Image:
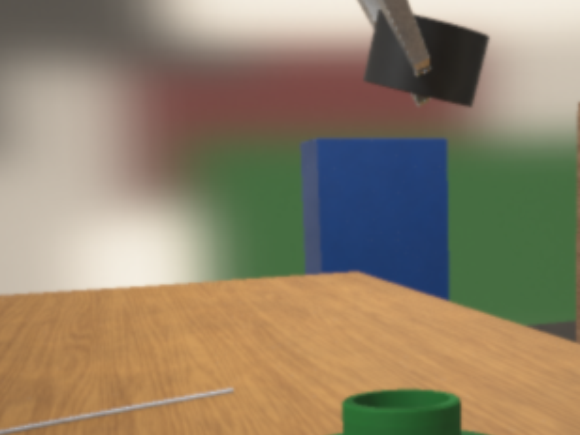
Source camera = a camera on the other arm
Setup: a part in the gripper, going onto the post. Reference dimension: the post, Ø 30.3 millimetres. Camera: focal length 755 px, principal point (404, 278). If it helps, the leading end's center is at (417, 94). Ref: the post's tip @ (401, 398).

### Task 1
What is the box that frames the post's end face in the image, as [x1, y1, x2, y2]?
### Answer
[344, 389, 458, 409]

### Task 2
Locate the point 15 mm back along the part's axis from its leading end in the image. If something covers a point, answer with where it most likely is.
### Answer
(429, 44)

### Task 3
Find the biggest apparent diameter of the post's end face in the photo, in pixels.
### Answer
114

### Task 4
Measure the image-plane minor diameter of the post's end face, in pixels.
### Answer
20

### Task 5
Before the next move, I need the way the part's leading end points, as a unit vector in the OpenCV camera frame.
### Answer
[-0.23, 0.94, 0.25]

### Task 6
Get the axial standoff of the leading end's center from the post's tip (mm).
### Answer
85.8

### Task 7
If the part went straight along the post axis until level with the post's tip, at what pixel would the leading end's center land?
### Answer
(424, 375)

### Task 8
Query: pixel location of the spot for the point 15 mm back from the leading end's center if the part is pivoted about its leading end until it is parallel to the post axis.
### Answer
(416, 44)

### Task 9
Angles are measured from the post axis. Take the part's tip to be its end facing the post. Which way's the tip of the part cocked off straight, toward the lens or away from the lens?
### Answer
Away

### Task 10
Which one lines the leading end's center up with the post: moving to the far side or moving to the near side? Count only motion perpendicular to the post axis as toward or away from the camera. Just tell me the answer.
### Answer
near side

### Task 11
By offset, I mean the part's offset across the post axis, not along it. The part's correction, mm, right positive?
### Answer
-6.5 mm

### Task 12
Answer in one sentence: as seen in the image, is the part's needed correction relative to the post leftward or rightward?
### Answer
Its needed correction is leftward.

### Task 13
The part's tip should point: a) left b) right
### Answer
b
